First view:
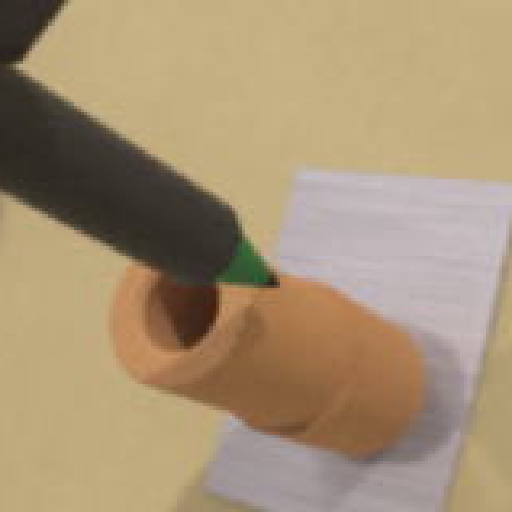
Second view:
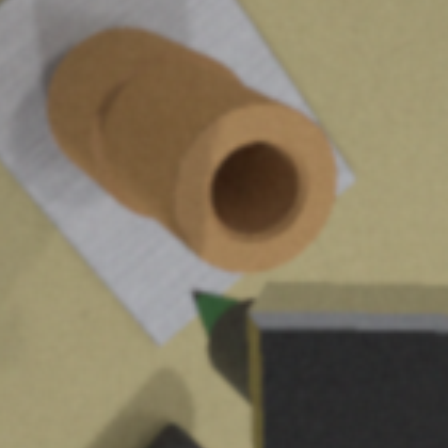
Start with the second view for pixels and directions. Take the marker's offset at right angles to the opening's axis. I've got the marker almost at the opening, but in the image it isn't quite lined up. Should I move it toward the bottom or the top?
top
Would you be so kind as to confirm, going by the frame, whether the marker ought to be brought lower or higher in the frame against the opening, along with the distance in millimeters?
Higher, 14.7 mm
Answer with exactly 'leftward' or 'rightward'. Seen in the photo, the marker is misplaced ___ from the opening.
leftward
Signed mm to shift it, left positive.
-11.5 mm
